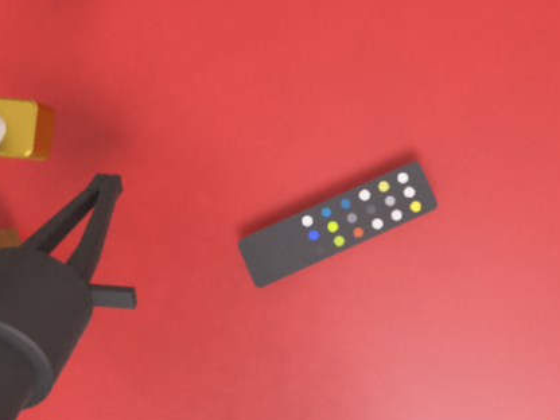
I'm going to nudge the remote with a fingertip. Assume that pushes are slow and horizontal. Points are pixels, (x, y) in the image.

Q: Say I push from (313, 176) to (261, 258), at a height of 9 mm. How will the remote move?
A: It slides, and turns counterclockwise by about 20° (seen from above).
